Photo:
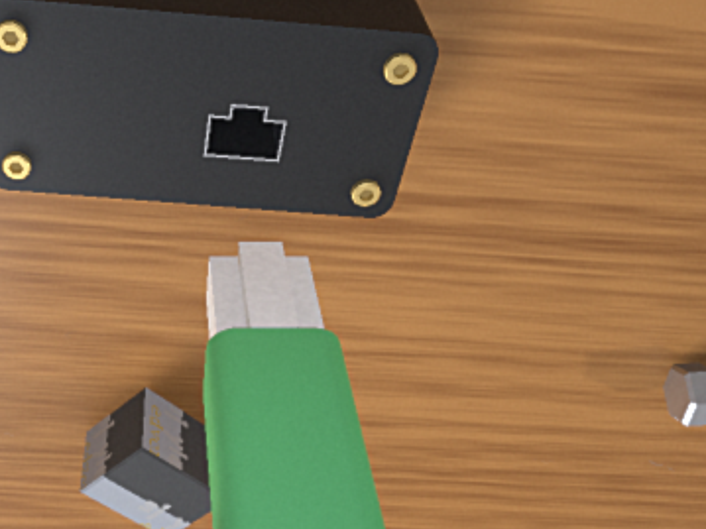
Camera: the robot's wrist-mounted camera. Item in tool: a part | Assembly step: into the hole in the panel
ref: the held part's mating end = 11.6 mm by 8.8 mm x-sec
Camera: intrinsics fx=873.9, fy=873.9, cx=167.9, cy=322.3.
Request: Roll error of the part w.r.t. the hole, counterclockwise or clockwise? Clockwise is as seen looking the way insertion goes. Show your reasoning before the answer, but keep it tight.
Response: Across its tip, its midline runs from x=207, y=276 to x=304, y=277
Matched to the hole, that would run from x=207, y=274 to x=303, y=279
So it's rolled about 3° counterclockwise
Answer: counterclockwise
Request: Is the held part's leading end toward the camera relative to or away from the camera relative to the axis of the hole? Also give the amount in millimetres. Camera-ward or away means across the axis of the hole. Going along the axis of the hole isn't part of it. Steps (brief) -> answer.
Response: Tip at x=255, y=277, hole at x=244, y=138
Gap along the axis ≈ 44.7 mm
Pushed straight in, it lands at x=240, y=98
Its miss has a component of 40.7 px toward the camera
Scale that way ≈ 5.57 px/mm
Offset = 40.7 / 5.57 = 7.3 mm
Answer: 7.3 mm toward
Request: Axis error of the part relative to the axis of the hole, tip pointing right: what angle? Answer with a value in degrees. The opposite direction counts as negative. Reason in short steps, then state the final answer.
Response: Tip at x=255, y=277
30 mm back along its center line: x=286, y=478
If it were straight, that would be at x=273, y=477
The difference has a component of 13.0 px right
At about 10.65 px/mm, that's 13.0 / 10.65 = 1.2 mm
Its tail end leans asin(1.2 / 30) = 2° that way, so its tip points left
Answer: -2
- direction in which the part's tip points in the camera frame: [-0.02, -0.67, 0.74]
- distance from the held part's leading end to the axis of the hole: 7.3 mm
